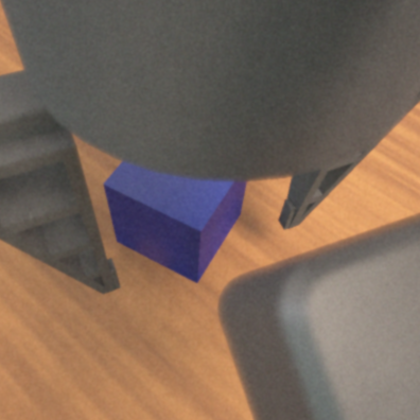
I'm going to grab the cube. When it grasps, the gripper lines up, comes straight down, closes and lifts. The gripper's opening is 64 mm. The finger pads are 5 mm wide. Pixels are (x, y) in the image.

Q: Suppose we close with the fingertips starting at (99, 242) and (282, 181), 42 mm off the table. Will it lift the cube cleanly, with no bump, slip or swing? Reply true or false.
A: false
